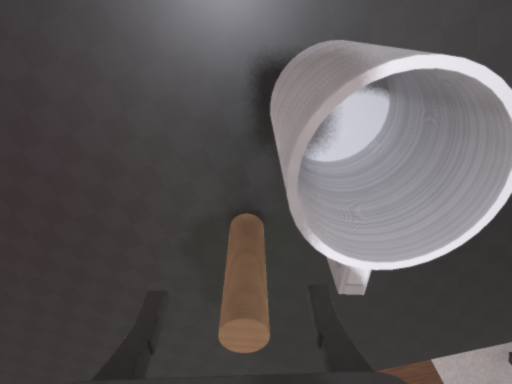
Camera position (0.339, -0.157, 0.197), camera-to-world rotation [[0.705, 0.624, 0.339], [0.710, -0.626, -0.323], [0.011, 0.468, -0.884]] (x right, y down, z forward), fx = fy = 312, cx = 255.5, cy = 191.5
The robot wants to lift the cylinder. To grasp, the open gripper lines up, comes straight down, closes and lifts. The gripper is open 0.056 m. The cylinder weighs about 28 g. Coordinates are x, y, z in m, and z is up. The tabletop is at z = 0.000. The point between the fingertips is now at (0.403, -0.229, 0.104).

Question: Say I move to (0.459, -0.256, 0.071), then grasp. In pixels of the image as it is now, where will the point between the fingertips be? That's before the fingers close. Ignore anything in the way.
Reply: (276, 324)

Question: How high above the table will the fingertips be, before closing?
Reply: 0.071 m

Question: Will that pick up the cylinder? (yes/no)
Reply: no

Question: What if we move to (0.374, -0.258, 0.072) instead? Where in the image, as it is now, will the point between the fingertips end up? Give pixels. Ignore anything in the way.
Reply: (159, 244)

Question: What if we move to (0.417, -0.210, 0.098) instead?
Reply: (294, 275)
